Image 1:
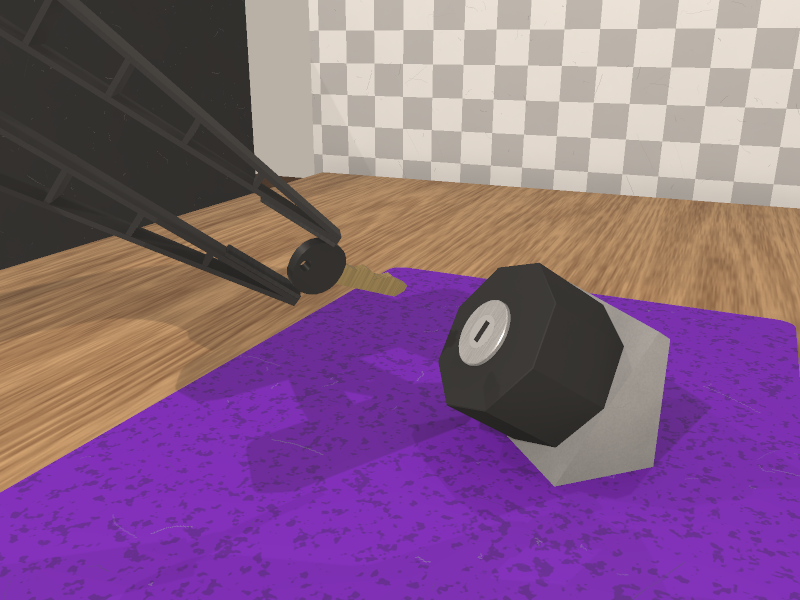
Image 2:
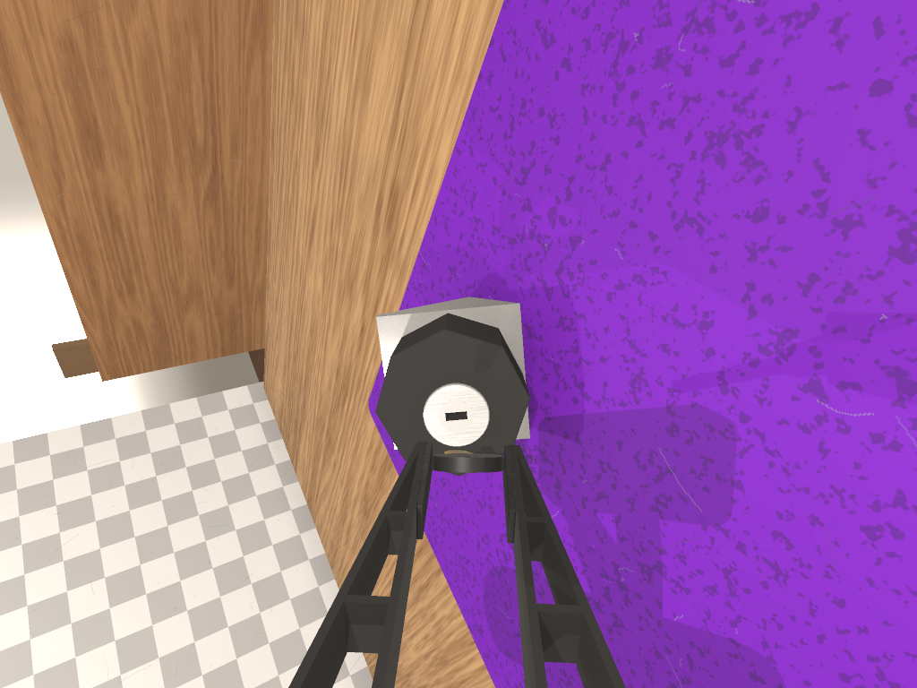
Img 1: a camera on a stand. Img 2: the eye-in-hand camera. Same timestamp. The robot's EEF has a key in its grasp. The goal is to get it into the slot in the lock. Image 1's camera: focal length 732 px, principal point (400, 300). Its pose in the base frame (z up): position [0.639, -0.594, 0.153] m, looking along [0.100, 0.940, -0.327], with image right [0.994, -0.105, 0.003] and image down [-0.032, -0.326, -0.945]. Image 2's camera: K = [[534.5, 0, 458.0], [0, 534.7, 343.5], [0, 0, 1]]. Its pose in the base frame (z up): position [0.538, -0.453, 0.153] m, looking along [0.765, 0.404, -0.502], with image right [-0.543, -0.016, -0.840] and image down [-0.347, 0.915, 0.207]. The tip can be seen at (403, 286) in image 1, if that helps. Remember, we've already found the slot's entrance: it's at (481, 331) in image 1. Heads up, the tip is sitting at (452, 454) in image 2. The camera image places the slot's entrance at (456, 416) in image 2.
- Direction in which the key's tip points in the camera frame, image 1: [0.70, 0.15, 0.70]
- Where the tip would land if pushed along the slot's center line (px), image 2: (455, 413)
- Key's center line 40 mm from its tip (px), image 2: (467, 462)
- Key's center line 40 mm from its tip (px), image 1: (317, 266)

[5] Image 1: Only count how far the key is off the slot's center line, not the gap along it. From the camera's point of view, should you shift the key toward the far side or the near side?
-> The far side
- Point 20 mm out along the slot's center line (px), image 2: (454, 435)
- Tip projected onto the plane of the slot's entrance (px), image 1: (483, 332)

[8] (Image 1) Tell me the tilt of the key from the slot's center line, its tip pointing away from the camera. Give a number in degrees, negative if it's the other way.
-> 20

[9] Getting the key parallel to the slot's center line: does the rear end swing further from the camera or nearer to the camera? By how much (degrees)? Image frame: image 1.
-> Further, 20°
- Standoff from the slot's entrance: 39 mm
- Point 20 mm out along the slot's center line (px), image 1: (442, 308)

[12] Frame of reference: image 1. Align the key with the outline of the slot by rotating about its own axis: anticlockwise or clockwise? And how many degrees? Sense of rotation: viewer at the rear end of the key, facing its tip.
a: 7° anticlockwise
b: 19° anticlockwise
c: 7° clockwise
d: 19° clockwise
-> a

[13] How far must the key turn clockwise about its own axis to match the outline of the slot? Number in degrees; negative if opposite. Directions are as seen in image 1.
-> -7

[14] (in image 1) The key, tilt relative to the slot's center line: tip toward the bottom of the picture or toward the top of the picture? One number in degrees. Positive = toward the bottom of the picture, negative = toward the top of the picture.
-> -12

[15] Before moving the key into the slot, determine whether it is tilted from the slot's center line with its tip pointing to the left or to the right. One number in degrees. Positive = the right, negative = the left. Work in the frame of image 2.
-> -6

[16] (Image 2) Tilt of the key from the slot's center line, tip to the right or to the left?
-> Left
